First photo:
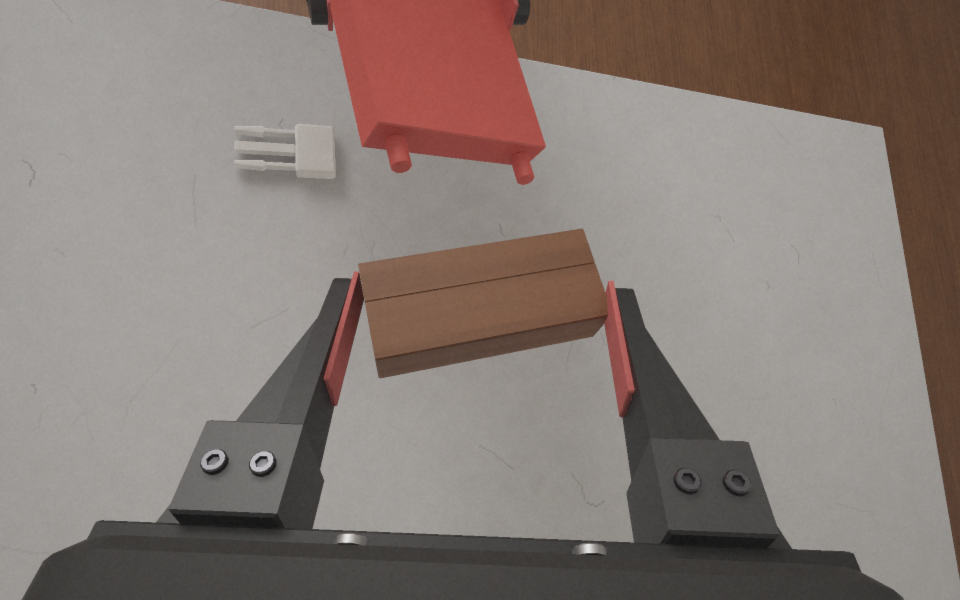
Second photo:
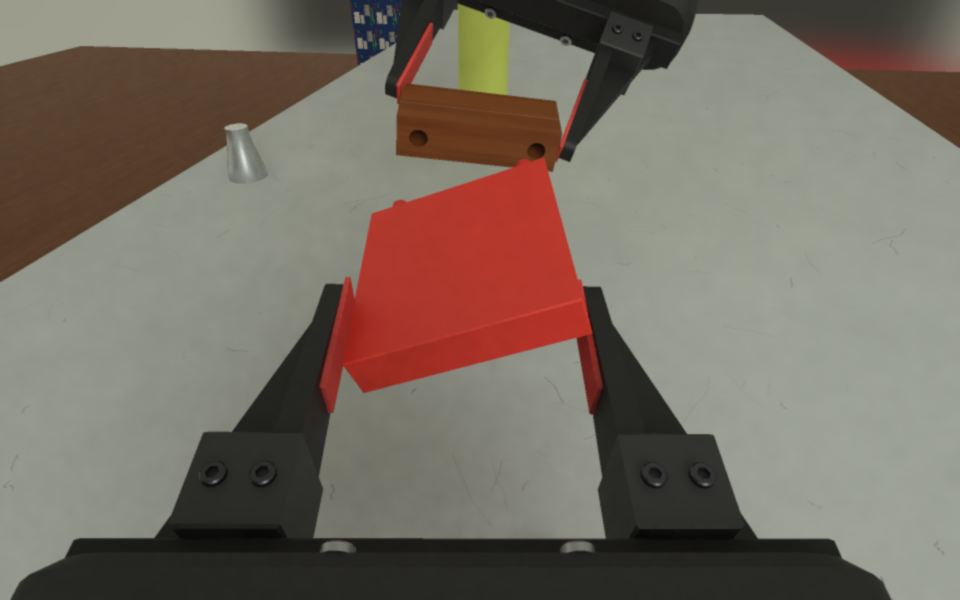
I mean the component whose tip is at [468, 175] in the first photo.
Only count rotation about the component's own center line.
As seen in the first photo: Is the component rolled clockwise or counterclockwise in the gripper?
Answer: Clockwise

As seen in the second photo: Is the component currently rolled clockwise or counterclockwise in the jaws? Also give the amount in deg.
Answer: Counterclockwise, 20°

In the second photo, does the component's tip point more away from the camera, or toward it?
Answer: Away

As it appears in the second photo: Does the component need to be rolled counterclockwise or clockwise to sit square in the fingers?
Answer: Clockwise
